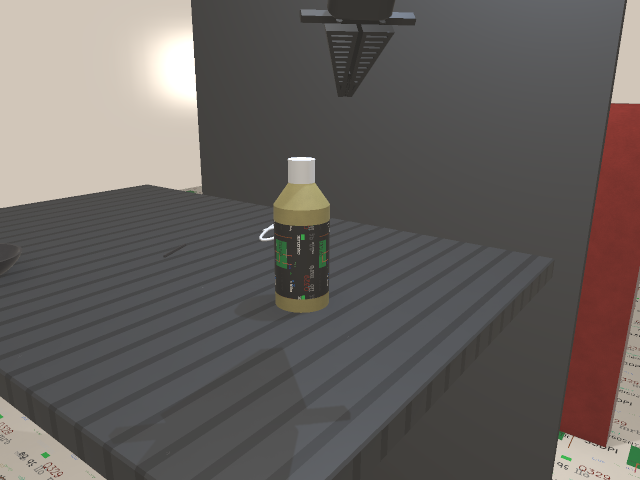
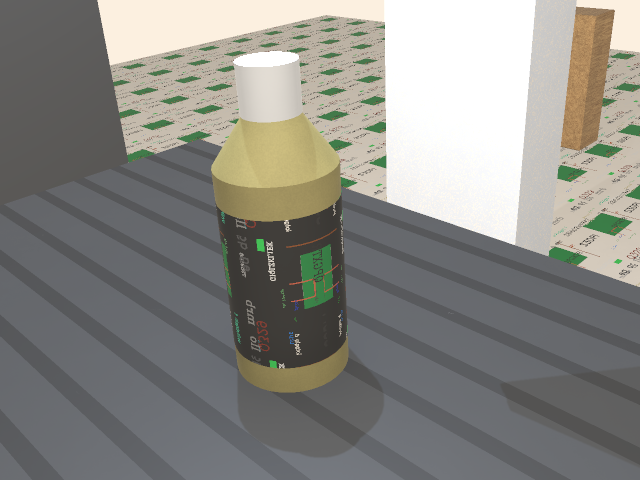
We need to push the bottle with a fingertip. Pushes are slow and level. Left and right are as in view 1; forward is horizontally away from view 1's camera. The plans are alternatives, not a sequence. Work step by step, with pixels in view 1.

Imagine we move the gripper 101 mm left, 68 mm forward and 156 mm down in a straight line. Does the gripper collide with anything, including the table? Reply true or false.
Path of the gripper's tip: (344, 95) to (247, 240)
Height above the table: 220 mm to 64 mm
After 90 mm, a finger hits the bottle at (301, 167).
Answer: true

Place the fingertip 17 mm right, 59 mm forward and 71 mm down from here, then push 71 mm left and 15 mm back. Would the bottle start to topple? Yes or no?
Center of mass: (301, 245)
Path: (356, 164) to (288, 166)
The push is 149 mm up, and the edge of the base is 29 mm past the center of mass.
Tipping takes table friction over about 0.2, and most tables have more.
Answer: Yes

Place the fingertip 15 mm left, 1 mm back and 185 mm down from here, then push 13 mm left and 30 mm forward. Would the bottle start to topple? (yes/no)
Center of mass: (301, 245)
Path: (326, 288) to (313, 278)
The push is 34 mm up, and the edge of the base is 29 mm past the center of mass.
Tipping takes table friction over about 0.9, and most tables have less.
Answer: no

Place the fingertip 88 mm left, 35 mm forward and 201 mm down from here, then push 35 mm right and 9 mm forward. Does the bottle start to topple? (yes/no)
Center of mass: (301, 245)
Path: (256, 289) to (290, 286)
The push is 19 mm up, and the edge of the base is 29 mm past the center of mass.
Tipping takes table friction over about 1.5, and most tables have less.
Answer: no

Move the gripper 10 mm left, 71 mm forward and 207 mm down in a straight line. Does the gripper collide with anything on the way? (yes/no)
Path of the gripper's tip: (344, 95) to (329, 283)
Height above the table: 220 mm to 12 mm
After 121 mm, a finger hits the bottle at (328, 206).
Answer: yes
